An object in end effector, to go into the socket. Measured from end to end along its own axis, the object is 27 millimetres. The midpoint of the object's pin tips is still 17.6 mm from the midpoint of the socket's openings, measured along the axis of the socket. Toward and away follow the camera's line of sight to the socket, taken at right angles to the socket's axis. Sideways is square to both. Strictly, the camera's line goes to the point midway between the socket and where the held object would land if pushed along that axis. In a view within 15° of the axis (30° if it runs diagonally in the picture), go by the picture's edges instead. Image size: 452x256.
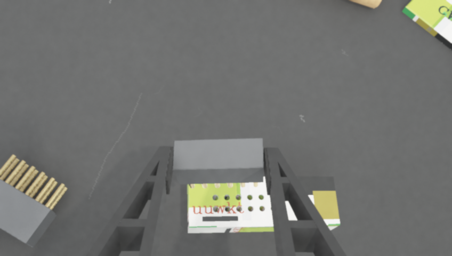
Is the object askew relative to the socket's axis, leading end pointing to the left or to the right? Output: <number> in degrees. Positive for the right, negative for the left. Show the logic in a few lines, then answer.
Leading end at [223, 179]
20 mm back along its center line: [219, 161]
If it were straight, that would be at [230, 163]
The difference has a component of 10.6 px to the left
At about 2.76 px/mm, that's 10.6 / 2.76 = 3.8 mm
Its tail end leans asin(3.8 / 20) = 11° that way, so its leading end points to the right
So: 11
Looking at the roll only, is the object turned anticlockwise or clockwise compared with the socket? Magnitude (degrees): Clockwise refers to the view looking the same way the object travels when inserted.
clockwise, 3°
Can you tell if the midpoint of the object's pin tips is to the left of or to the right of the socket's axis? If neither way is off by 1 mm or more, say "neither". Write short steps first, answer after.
Leading end at [223, 179], socket at [244, 202]
Gap along the axis ≈ 17.6 mm
Pushed straight in, it lands at [219, 191]
Its miss has a component of 27.9 px to the left
Scale that way ≈ 2.3 px/mm
Offset = 27.9 / 2.3 = 12.1 mm
So: left
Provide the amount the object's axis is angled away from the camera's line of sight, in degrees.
20°
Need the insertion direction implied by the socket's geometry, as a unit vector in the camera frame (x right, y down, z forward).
[-0.13, 0.39, 0.91]
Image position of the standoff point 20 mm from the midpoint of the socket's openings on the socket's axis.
[252, 190]
